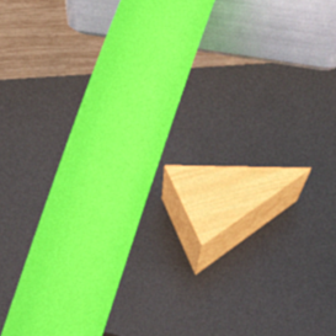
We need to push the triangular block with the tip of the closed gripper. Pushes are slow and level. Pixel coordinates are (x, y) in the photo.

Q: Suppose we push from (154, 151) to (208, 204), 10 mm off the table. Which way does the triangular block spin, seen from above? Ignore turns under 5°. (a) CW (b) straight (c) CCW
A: c
